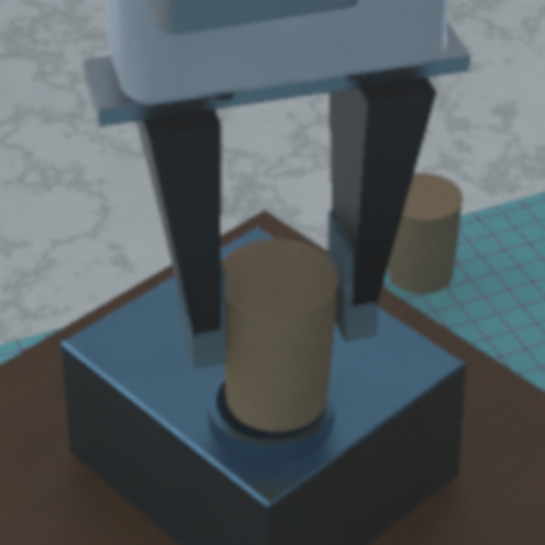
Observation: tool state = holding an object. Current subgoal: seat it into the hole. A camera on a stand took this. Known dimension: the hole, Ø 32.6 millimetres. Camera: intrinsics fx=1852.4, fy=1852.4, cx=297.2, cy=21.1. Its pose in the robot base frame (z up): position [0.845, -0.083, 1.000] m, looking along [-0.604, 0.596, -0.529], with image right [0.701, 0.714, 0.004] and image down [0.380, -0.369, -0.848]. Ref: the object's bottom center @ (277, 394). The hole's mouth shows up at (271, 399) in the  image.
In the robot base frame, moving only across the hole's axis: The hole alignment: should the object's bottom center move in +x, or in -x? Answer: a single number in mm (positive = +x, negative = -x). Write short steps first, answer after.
Move right ≈ -1.8 mm, along [0.69, 0.72, 0.00]
Move away from the camera ≈ 0.1 mm, along [-0.72, 0.69, 0.00]
x: -1.8 × 0.69 + 0.1 × -0.72 = -1.3 mm
So: -1.3
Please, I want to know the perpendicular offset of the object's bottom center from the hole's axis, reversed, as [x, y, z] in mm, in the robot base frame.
[-1.3, -1.2, 0.0]
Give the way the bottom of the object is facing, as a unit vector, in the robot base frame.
[0.00, 0.00, -1.00]
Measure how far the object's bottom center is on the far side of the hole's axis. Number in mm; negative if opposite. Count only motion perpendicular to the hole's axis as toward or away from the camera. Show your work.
Bottom at (277, 394), hole at (271, 399)
Gap along the axis ≈ 2.1 mm
Pushed straight in, it lands at (277, 400)
Its miss has a component of 0.2 px towards the camera
Scale that way ≈ 2.39 px/mm
Offset = 0.2 / 2.39 = 0.1 mm
So: -0.1
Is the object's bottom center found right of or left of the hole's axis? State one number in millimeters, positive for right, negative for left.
1.8
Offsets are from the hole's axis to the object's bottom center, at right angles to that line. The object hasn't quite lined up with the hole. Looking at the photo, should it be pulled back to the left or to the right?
It should be pulled back to the left.
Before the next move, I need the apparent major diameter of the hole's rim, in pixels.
111 px
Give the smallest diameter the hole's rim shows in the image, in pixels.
77 px
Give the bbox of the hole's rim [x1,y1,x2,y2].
[215, 362, 326, 439]
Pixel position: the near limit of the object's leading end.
(277, 431)
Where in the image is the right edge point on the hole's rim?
(326, 399)
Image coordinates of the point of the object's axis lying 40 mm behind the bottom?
(277, 289)
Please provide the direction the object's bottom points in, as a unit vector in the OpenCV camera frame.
[-0.01, 0.85, 0.53]
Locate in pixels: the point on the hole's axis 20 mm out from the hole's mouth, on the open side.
(270, 348)
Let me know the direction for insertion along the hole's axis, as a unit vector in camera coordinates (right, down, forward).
[0.00, 0.85, 0.53]
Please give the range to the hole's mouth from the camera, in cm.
55.5 cm
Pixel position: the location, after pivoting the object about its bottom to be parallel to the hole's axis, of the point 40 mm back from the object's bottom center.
(276, 289)
